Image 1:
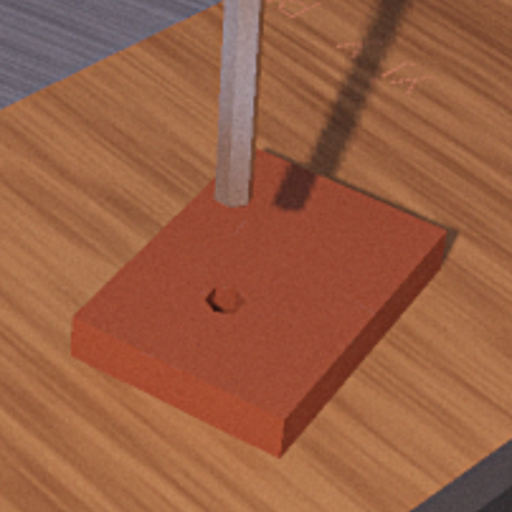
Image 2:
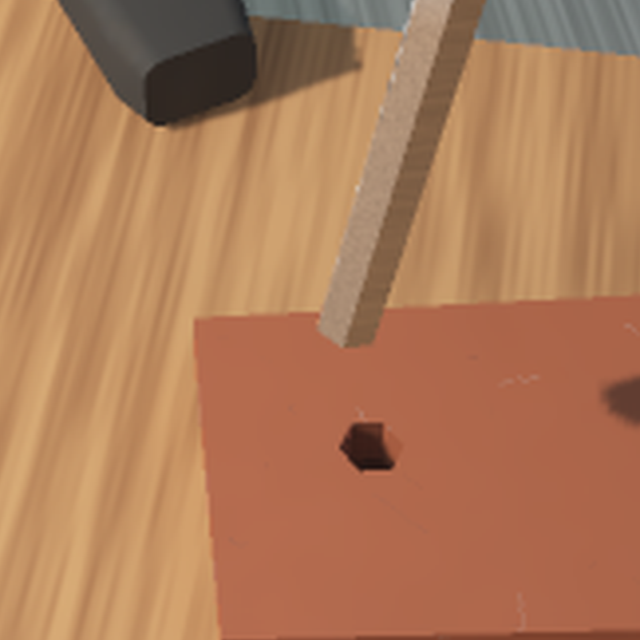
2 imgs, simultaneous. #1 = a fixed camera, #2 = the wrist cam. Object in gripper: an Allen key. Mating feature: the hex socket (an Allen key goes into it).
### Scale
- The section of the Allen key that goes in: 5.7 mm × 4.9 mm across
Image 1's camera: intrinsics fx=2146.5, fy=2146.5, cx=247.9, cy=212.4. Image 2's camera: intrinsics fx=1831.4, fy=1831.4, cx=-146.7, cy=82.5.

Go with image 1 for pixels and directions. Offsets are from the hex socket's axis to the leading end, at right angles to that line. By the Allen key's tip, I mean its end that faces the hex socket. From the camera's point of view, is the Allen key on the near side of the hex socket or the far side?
The near side.

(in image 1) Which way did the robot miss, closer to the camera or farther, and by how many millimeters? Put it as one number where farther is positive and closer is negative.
-4 mm

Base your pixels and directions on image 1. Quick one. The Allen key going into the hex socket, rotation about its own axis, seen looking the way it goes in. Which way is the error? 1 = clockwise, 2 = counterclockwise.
2

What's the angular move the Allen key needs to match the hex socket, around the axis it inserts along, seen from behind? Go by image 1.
15 degrees clockwise

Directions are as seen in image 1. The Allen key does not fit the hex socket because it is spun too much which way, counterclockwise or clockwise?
counterclockwise

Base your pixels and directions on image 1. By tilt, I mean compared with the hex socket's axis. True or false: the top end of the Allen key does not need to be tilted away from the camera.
True

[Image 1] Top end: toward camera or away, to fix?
toward

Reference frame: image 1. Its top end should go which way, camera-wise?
Toward the camera.
